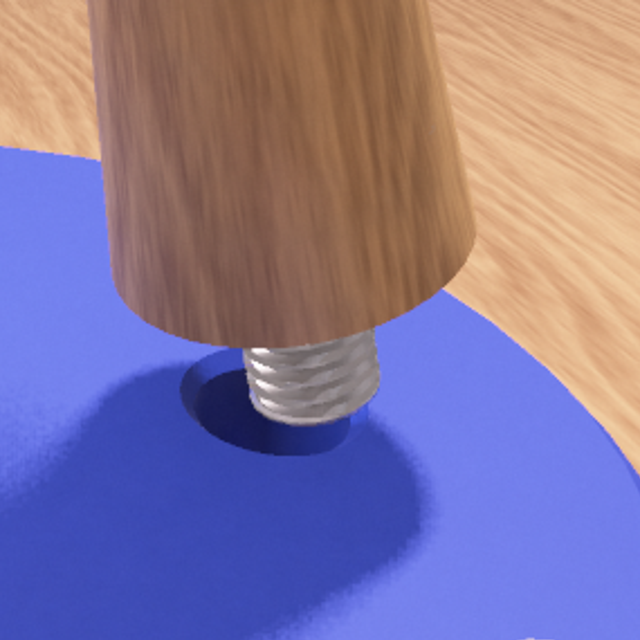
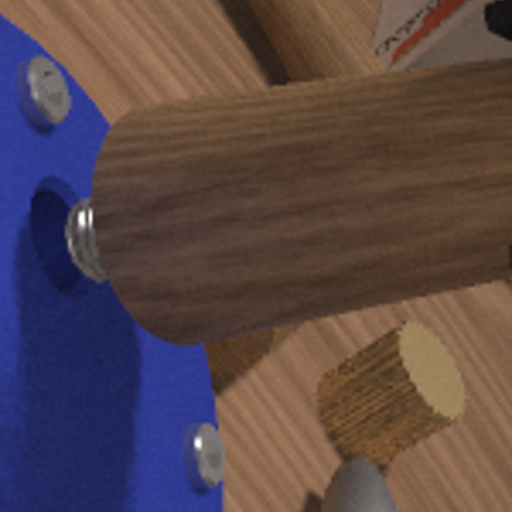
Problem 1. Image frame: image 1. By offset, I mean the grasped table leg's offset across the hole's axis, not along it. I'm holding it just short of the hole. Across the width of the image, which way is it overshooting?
To the right.
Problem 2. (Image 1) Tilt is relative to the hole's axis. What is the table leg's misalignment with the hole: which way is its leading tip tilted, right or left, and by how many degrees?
Right, 15 degrees
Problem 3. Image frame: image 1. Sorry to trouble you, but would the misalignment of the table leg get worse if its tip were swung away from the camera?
Yes
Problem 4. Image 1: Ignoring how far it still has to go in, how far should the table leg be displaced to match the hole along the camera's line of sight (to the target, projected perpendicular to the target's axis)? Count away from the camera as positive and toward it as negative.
+0.8 mm
